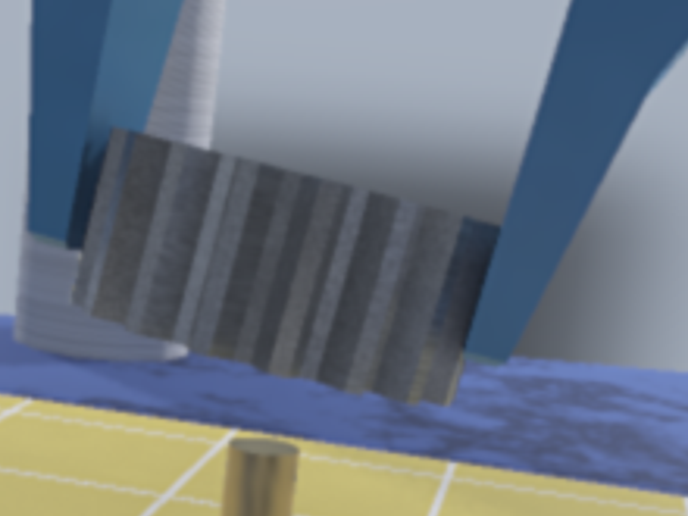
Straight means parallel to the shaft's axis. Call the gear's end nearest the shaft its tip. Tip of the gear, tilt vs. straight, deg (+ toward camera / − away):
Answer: 4.6°
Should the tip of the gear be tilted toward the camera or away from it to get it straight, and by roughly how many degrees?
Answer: Away from the camera, 4.6°
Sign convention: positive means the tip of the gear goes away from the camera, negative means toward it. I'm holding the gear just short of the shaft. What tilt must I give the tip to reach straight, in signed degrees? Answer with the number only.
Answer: 4.6
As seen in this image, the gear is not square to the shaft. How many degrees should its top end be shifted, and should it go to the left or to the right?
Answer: 8.9 degrees, to the left
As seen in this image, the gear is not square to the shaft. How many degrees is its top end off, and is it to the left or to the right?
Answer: 8.9 degrees, to the right
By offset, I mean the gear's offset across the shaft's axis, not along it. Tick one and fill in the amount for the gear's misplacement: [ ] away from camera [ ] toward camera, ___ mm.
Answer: Away from camera, 4.4 mm
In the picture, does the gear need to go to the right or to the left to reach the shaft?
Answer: It needs to go to the right.
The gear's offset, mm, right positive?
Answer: -1.2 mm
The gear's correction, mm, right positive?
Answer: 1.2 mm
